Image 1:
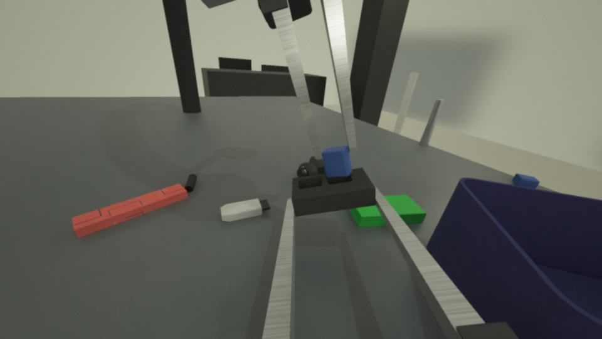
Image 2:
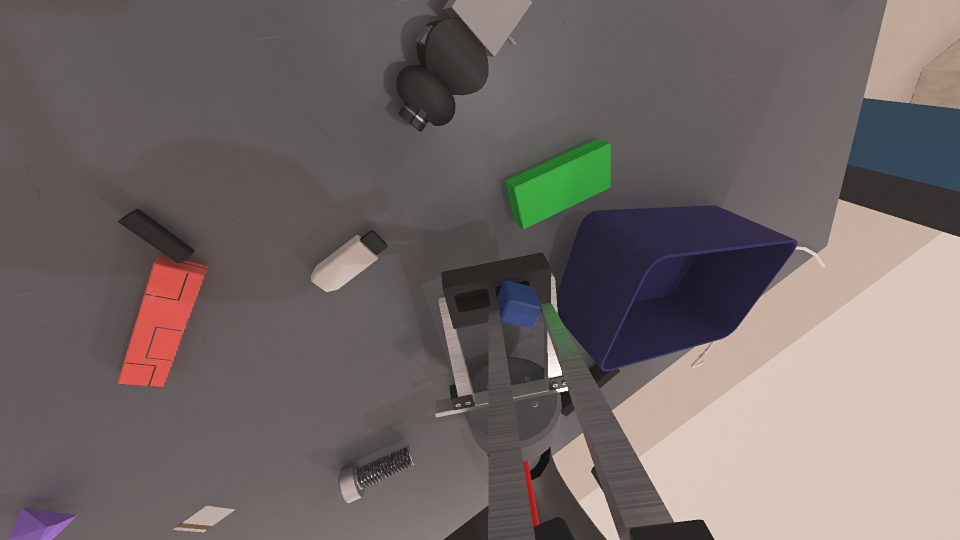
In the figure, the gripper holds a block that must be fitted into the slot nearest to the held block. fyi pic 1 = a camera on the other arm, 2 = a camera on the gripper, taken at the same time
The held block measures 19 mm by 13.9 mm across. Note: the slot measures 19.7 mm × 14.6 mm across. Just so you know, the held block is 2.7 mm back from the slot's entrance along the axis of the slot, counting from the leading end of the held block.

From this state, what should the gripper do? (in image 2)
Tilt the block's rear end 2.6 deg to the right and 10.7 deg away from the viewer, pivoting on its leading end. Twist it 26.2 deg anticlockwise, as seen from its rear end. Move the block 1.4 mm to the left and 1.5 mm away from the viewer. Then push it straight in.
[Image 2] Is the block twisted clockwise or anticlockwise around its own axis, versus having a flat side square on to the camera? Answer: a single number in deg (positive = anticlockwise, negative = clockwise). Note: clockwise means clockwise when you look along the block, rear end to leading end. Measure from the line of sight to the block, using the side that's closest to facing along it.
-32.7
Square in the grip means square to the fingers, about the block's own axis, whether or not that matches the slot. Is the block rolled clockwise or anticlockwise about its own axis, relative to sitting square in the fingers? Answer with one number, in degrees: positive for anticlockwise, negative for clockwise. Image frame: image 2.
-26.2
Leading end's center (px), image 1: (339, 174)
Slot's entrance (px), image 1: (338, 178)
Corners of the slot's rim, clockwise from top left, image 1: (325, 175), (349, 172), (353, 181), (328, 184)
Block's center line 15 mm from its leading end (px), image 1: (336, 156)
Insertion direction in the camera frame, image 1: [0.16, 0.88, 0.44]
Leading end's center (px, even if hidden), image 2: (515, 293)
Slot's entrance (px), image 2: (513, 292)
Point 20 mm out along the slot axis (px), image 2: (521, 317)
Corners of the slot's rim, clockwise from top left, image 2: (494, 286), (529, 279), (530, 298), (497, 305)
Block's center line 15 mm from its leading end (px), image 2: (519, 308)
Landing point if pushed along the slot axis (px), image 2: (514, 290)
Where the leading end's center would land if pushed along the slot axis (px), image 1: (339, 177)
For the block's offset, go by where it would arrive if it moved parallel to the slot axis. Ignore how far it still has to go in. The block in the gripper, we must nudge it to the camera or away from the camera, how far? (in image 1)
To the camera, 1.8 mm.
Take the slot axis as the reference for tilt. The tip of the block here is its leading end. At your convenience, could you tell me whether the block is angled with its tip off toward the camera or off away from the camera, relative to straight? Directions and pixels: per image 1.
Toward
